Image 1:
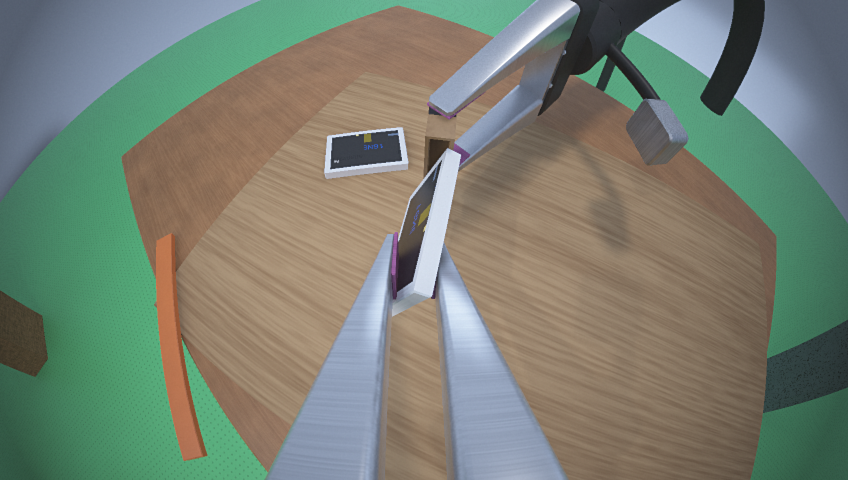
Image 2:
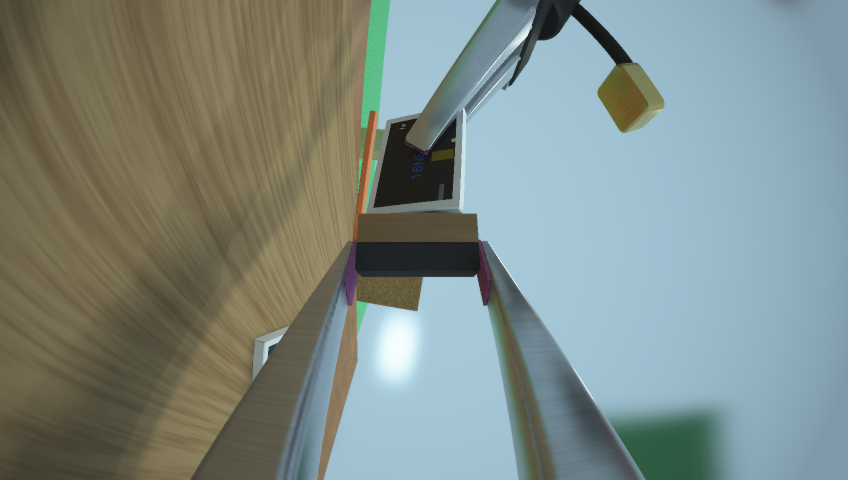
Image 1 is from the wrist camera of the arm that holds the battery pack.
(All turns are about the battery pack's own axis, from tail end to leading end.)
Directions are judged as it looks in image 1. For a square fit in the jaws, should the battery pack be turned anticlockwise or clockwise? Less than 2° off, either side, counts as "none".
anticlockwise

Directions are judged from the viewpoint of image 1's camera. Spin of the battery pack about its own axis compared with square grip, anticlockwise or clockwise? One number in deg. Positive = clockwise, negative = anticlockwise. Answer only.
22

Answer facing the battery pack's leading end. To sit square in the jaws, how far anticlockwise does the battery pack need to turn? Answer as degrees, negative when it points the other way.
-22

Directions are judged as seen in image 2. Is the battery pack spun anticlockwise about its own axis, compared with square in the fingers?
yes
